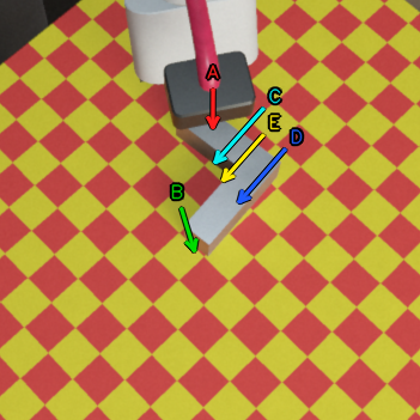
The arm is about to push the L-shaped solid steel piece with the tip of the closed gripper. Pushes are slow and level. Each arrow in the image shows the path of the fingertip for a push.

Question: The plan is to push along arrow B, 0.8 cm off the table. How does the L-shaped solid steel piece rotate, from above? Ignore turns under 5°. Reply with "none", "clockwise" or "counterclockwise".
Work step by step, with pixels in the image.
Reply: The push goes from [181, 208] to [194, 250].
In the image, it goes mostly down.
The center of mass is at [225, 174]. Projected to the push's height, it's at [224, 178].
The push's line passes left of the center of mass.
Pushing down, left of the center of mass, turns it counterclockwise.
Answer: counterclockwise
